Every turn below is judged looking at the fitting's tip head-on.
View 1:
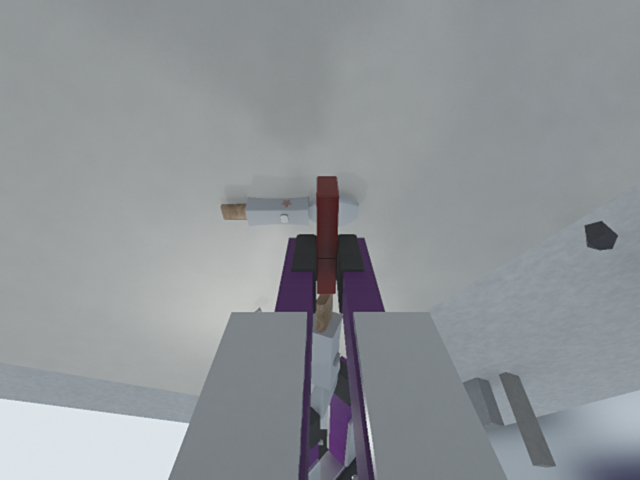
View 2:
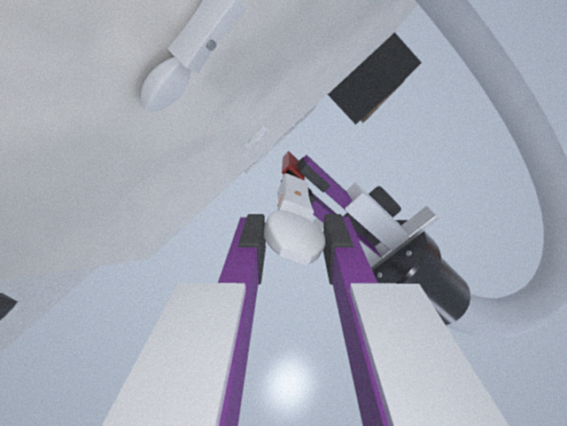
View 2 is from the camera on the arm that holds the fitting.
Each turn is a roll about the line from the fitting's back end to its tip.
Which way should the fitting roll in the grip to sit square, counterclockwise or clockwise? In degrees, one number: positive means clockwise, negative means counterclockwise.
22
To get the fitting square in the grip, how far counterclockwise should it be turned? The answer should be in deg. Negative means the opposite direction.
-22
